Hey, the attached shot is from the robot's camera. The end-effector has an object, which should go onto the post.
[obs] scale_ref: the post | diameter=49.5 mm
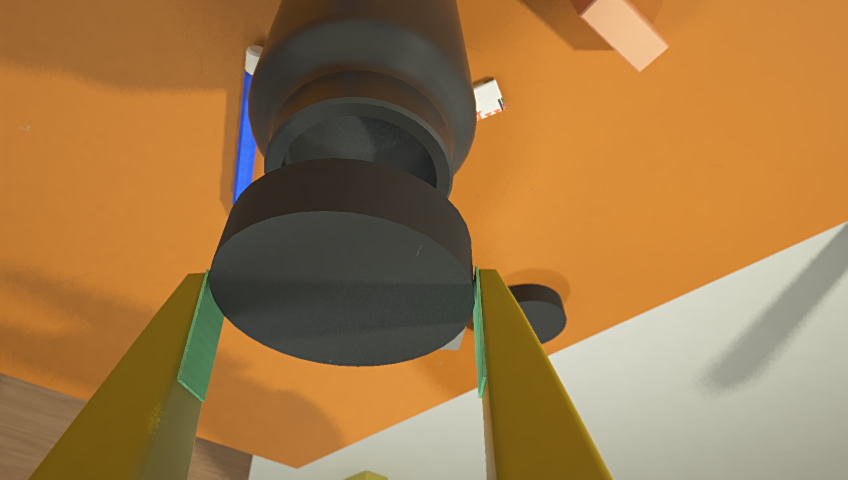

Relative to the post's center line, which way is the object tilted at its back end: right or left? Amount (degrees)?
left, 2 degrees

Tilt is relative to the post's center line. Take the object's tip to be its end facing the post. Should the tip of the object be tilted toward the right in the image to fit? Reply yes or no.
no
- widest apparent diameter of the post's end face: 183 px
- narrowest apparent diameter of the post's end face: 141 px
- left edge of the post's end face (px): (267, 174)
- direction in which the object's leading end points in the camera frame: [0.01, -0.74, 0.67]
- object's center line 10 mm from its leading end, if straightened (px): (348, 285)

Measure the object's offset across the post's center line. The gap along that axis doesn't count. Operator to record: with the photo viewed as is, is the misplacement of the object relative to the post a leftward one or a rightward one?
Leftward

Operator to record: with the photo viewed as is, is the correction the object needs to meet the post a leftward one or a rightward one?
Rightward
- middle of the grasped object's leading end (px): (351, 251)
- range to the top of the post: 14.0 cm
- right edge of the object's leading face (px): (468, 263)
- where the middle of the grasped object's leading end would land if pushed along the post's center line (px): (357, 179)
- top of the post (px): (359, 182)
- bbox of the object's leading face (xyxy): [228, 157, 471, 317]
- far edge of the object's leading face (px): (346, 316)

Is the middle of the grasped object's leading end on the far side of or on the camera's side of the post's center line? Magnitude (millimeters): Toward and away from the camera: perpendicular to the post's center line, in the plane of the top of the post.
camera's side, 1 mm

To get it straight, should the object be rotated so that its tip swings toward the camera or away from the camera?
Away from the camera
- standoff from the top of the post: 26 mm
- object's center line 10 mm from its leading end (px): (346, 286)
